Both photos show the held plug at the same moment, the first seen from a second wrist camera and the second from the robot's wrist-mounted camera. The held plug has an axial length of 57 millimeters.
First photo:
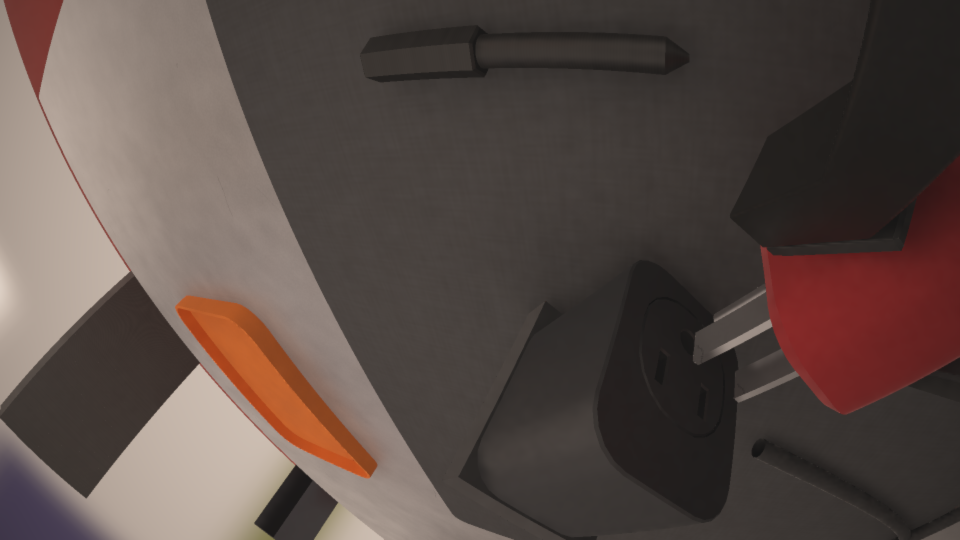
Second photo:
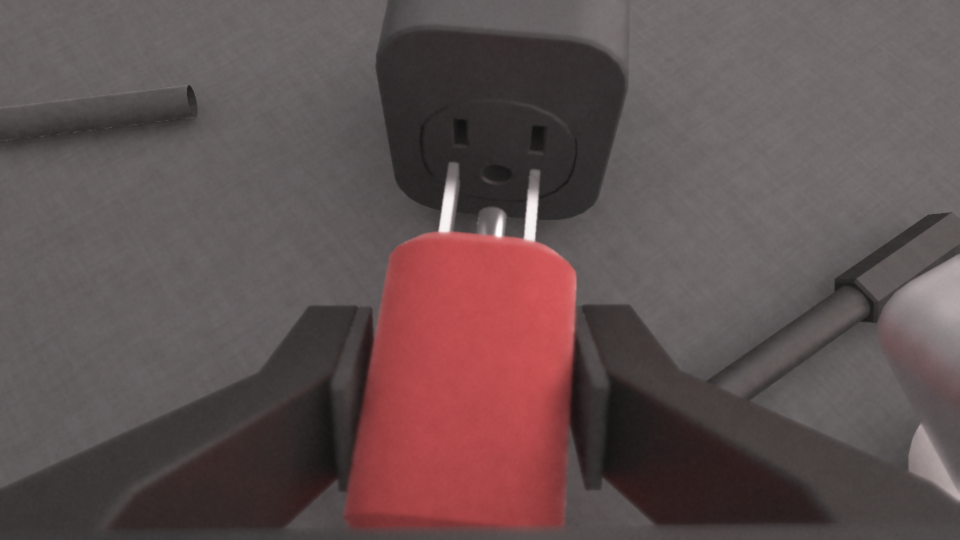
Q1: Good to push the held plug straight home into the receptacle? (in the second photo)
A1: Yes. It's lined up and straight, so slide it straight in.
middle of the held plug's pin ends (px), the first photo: (717, 347)
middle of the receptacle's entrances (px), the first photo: (687, 364)
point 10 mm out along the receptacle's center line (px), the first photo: (728, 343)
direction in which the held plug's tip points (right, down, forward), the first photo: [-0.47, 0.50, 0.73]
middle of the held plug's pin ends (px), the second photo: (493, 193)
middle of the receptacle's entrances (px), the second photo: (497, 155)
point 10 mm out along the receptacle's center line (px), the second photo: (492, 205)
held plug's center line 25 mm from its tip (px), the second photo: (478, 333)
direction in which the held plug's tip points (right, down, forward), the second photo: [0.10, -0.89, 0.45]
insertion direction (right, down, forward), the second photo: [0.10, -0.89, 0.45]
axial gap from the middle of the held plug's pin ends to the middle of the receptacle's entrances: 7.5 mm
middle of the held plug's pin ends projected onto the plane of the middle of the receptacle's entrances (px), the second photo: (497, 156)
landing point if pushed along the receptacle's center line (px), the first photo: (687, 363)
